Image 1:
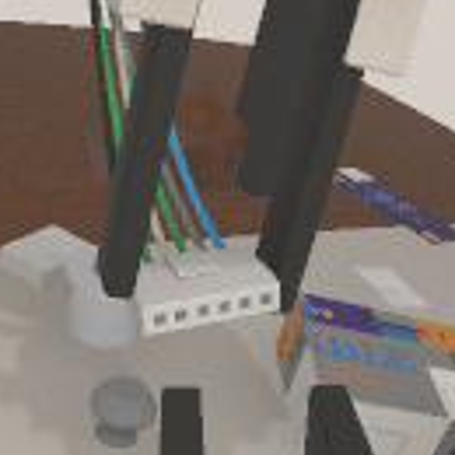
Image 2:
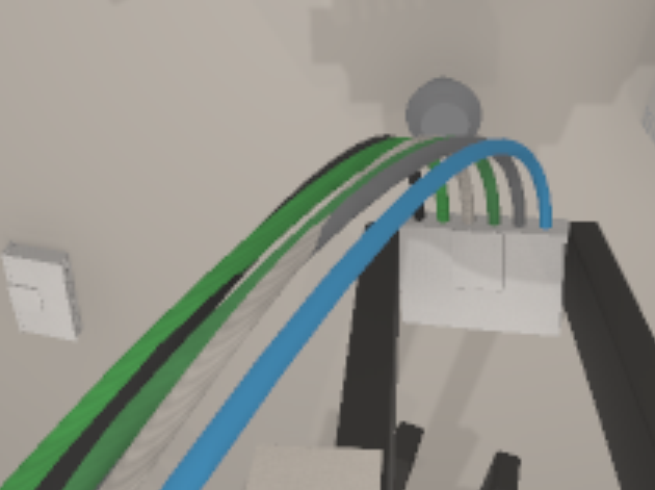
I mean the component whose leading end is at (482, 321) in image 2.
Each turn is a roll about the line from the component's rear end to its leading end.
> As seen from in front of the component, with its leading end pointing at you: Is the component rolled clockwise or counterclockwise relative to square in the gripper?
counterclockwise
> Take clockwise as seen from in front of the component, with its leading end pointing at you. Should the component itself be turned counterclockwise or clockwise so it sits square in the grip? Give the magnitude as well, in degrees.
15.7° clockwise
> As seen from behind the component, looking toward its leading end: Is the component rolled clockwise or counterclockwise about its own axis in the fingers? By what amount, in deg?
15.7° clockwise
